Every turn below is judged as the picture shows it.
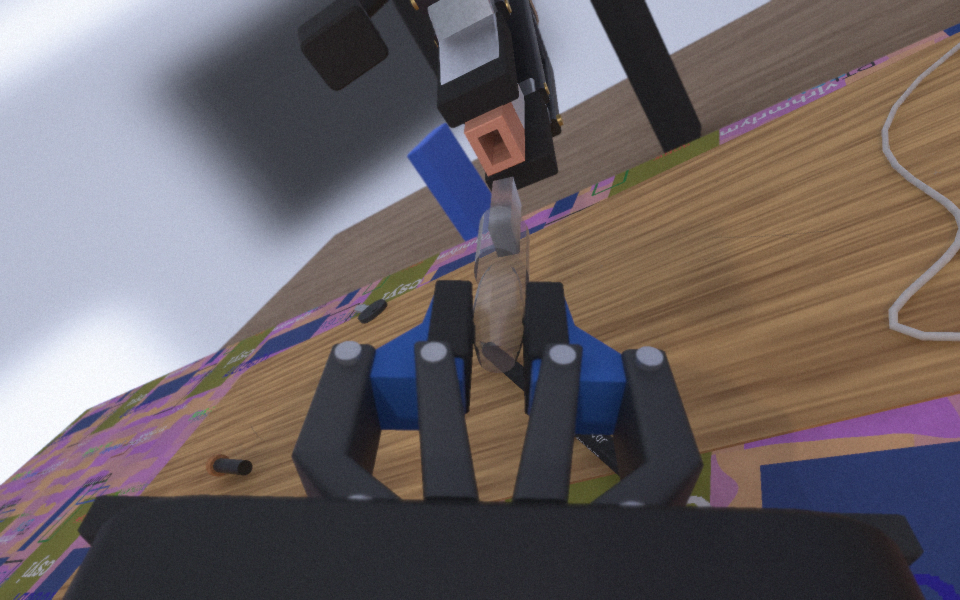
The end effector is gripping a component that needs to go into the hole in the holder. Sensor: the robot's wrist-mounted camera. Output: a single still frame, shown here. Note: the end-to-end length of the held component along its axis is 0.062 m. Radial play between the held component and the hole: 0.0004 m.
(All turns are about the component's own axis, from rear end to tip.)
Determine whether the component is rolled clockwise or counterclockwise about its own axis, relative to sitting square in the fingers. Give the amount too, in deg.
Counterclockwise, 16.5 deg
